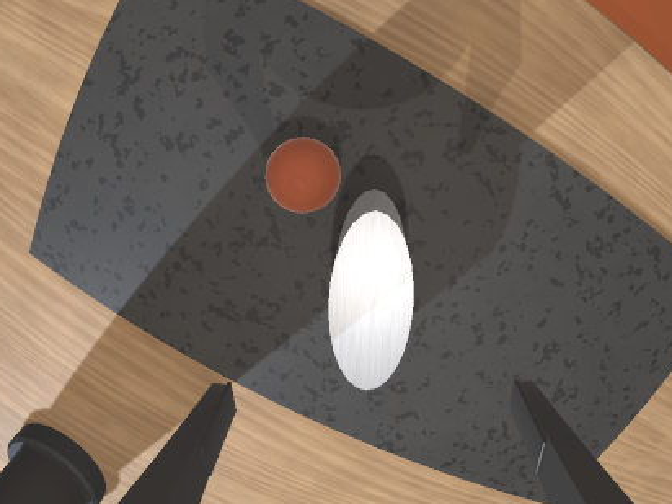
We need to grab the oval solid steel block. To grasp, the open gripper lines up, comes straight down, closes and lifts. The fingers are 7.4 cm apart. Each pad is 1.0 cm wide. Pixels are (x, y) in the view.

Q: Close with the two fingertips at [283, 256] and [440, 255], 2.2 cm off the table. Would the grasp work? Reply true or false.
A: true
